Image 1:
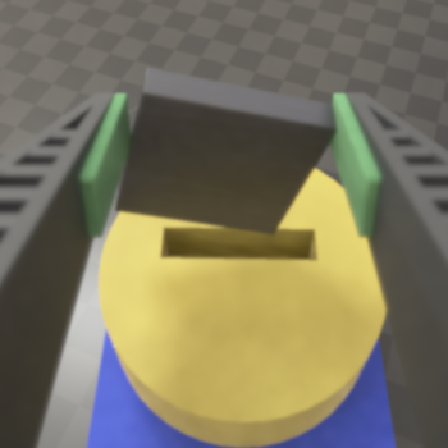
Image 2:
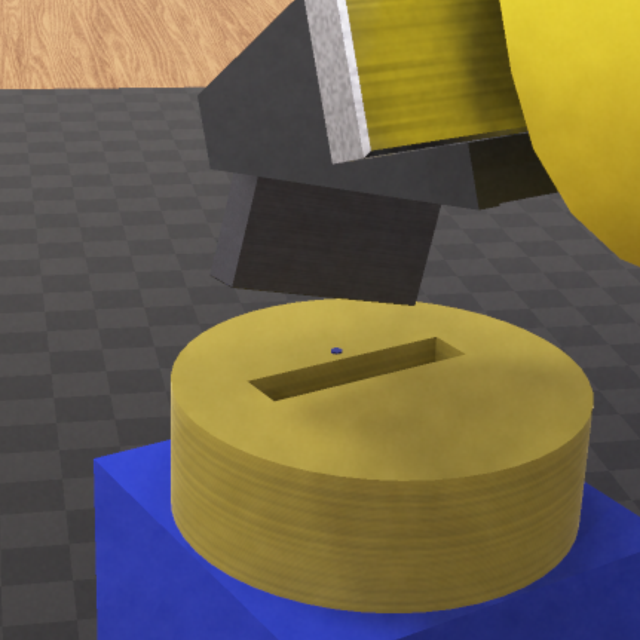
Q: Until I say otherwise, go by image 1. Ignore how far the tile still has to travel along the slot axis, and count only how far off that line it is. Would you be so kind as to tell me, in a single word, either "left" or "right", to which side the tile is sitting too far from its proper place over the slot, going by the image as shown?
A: left
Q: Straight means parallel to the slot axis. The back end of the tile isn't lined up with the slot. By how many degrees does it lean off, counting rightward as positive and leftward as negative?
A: +16°
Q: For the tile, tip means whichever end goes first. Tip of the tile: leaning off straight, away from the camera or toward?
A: Toward
